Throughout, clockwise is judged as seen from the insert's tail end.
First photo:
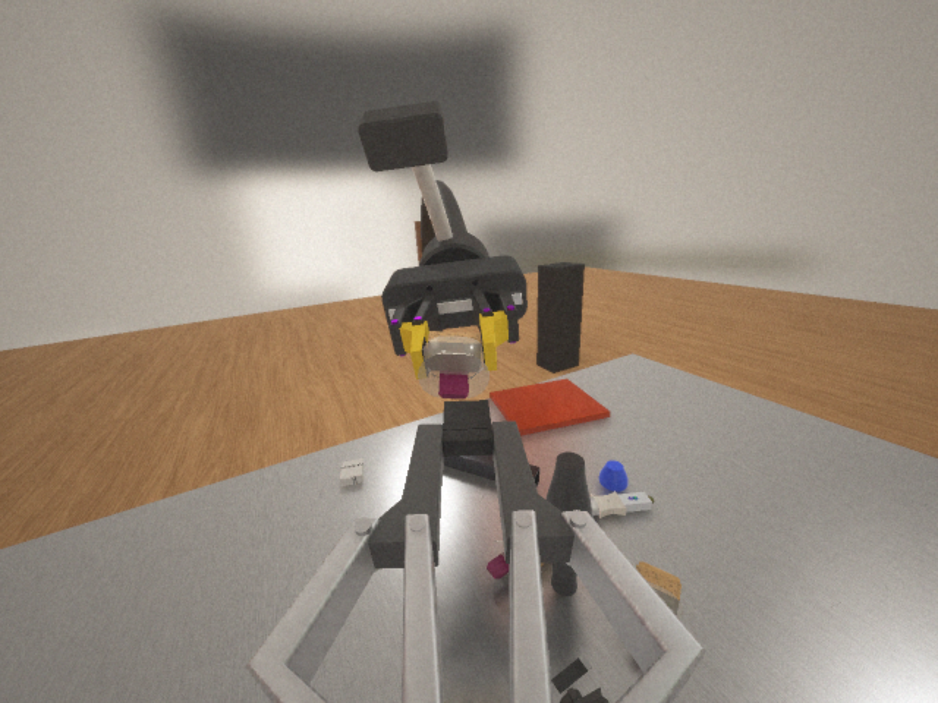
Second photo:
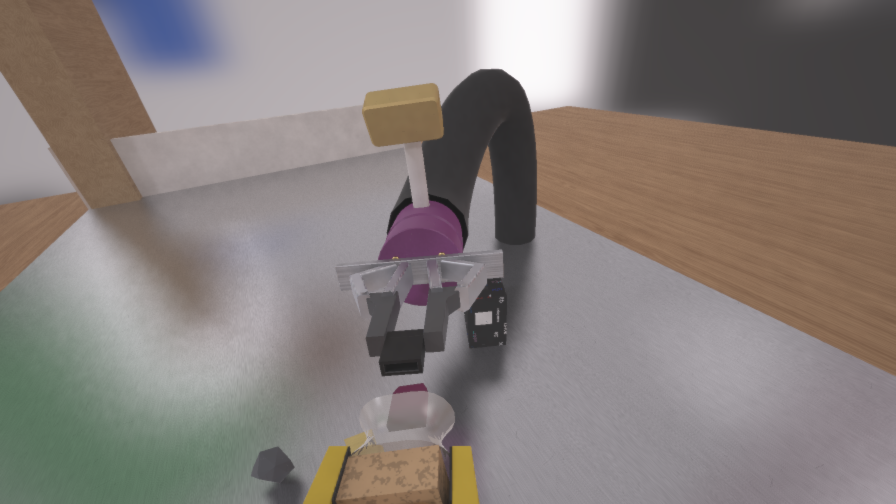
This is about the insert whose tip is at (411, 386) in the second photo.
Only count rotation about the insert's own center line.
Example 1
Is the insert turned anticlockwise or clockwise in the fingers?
Anticlockwise
